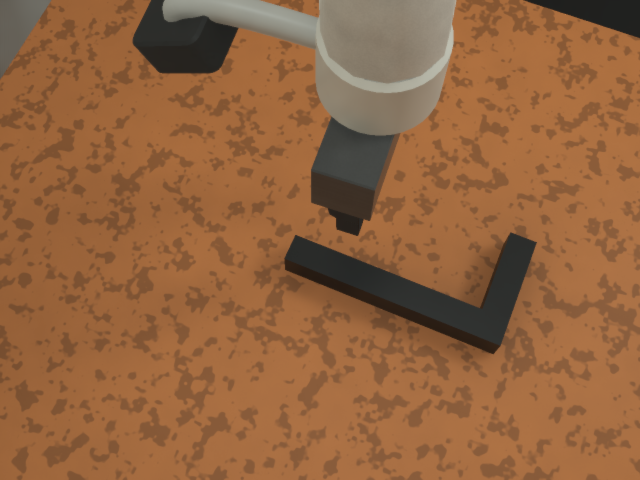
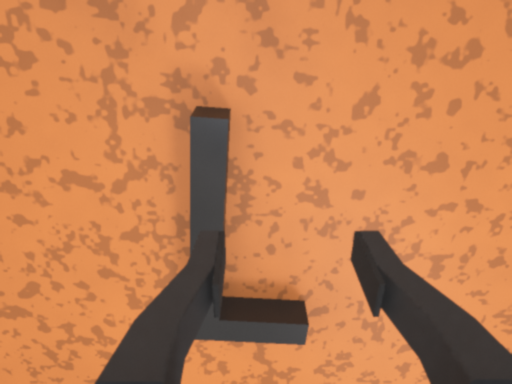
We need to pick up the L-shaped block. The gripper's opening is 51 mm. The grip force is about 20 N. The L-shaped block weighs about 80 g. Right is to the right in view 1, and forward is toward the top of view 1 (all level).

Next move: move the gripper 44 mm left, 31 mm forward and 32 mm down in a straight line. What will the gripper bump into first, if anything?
Nothing
